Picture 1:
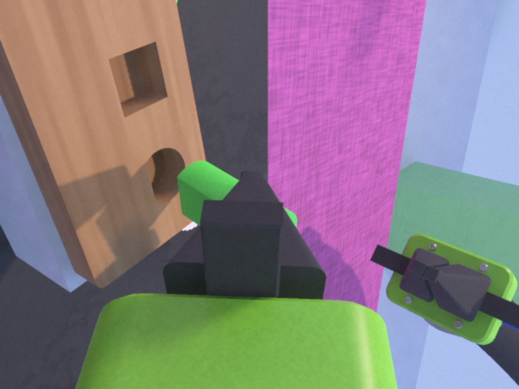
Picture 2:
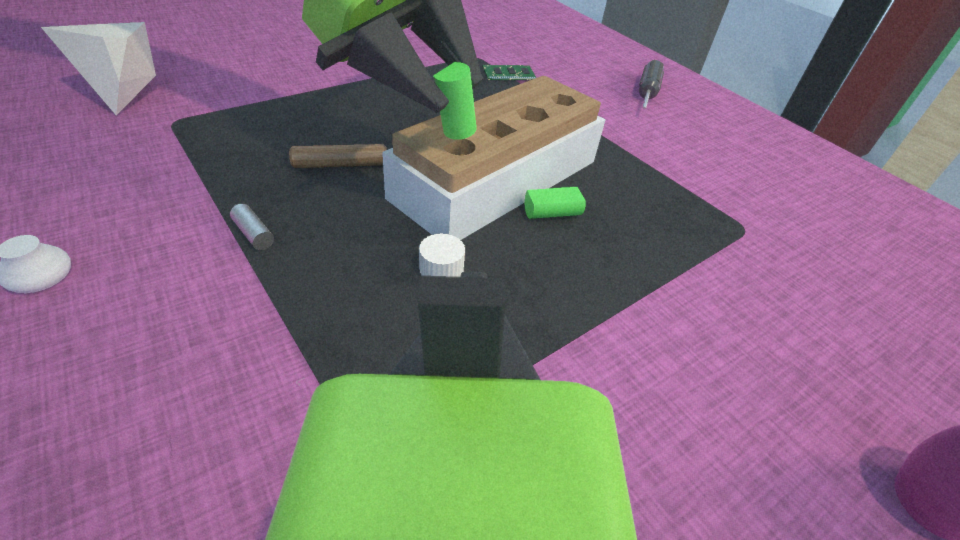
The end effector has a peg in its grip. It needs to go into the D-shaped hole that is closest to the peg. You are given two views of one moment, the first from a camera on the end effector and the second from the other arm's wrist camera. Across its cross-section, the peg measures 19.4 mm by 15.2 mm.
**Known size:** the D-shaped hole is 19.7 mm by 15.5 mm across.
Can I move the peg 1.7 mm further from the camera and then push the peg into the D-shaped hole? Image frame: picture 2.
Not yet. Swing the peg's back end 10° to the right and 6° further from the camera, pivoting on its tip. Turn it 3° clockwise, as seen from its back end. Then make that move, and push it straight in.
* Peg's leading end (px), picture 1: [192, 187]
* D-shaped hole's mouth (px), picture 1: [164, 176]
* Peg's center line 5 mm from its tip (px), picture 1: [203, 194]
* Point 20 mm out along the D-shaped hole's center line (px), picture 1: [207, 192]
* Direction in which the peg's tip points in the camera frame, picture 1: [-0.76, -0.45, 0.48]
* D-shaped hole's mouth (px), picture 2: [459, 146]
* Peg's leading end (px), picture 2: [459, 129]
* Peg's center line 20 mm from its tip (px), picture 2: [455, 98]
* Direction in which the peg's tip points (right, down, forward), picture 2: [0.09, 0.64, 0.77]
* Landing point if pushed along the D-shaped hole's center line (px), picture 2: [458, 147]
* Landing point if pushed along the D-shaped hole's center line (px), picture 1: [167, 178]
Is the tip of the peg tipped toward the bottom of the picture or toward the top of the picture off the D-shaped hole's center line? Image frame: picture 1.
Up
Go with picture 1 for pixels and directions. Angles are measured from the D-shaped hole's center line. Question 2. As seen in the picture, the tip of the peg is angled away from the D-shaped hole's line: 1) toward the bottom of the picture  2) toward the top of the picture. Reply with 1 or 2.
2
